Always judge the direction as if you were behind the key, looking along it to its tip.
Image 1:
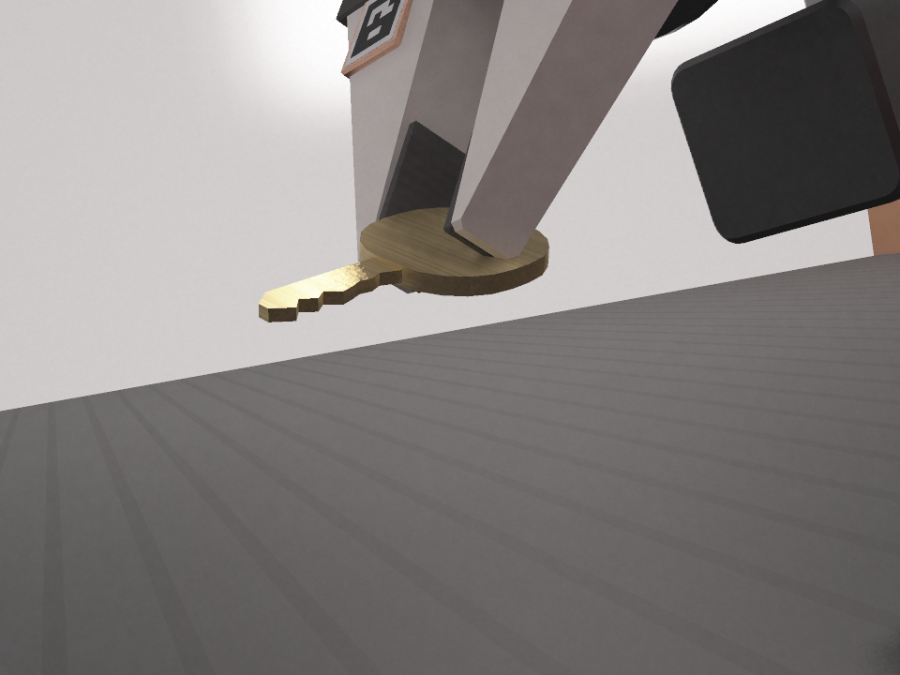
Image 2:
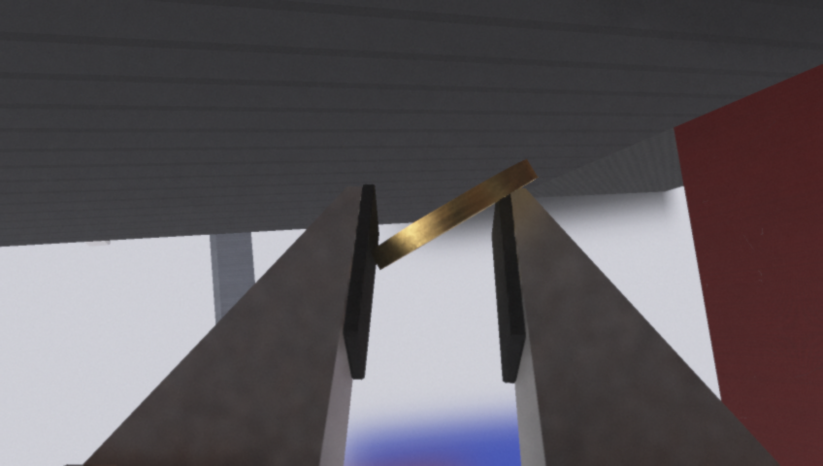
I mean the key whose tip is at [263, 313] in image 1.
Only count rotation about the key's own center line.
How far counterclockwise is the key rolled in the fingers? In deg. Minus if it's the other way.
31.2
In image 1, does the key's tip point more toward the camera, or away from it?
toward
